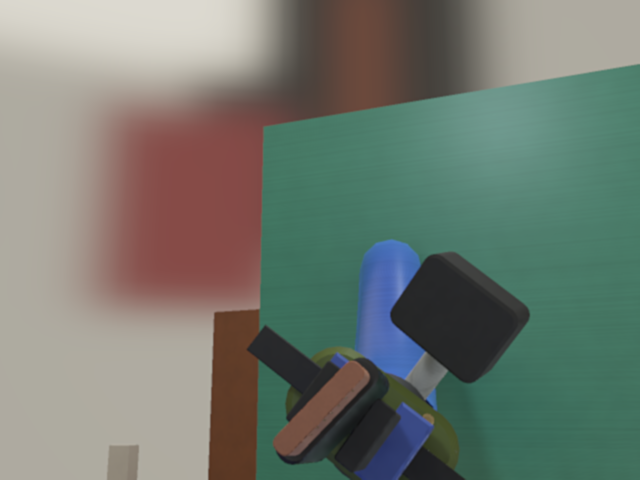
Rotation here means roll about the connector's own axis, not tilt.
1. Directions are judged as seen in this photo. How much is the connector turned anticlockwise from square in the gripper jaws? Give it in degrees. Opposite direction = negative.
-8

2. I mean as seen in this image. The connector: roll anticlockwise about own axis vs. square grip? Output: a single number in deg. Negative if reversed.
-8
